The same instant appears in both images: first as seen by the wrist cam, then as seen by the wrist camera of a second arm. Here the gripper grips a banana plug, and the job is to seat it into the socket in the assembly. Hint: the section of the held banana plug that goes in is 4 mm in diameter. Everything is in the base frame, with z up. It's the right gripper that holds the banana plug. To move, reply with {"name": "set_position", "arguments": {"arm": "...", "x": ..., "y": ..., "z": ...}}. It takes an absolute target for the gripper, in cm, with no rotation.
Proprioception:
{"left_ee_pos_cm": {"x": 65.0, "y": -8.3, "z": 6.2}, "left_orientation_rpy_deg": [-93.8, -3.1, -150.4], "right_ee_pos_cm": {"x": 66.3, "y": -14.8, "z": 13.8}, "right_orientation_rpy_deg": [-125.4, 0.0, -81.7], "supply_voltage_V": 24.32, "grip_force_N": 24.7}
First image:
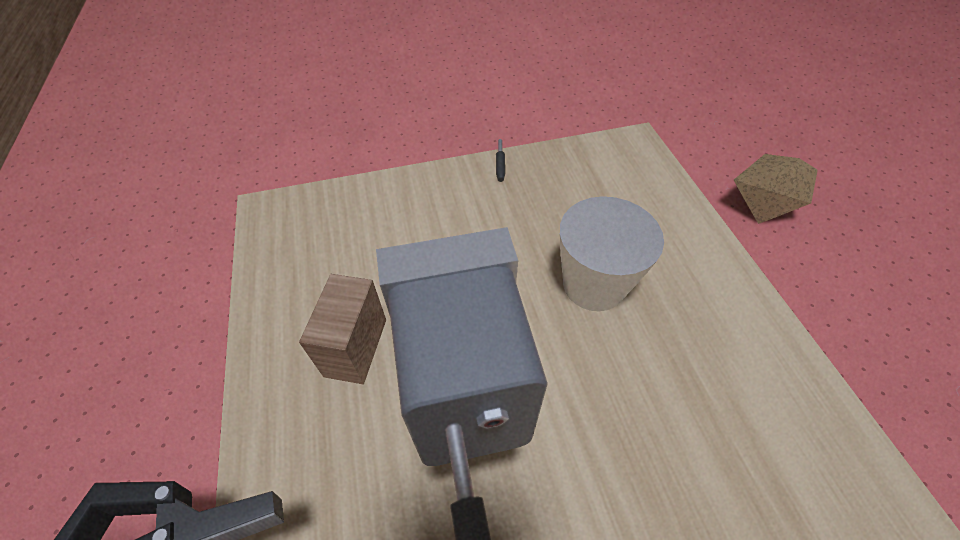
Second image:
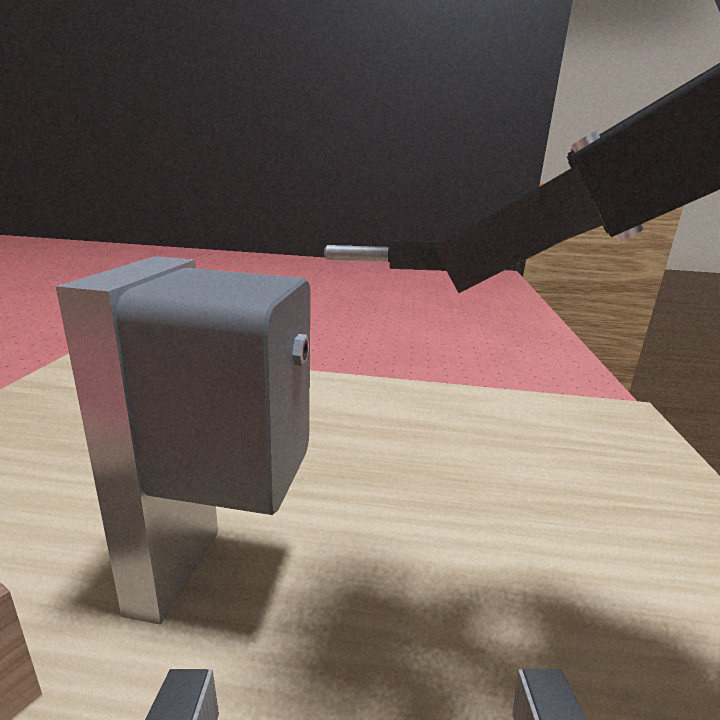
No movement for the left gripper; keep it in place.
{"name": "set_position", "arguments": {"arm": "left", "x": 65.0, "y": -8.3, "z": 6.2}}
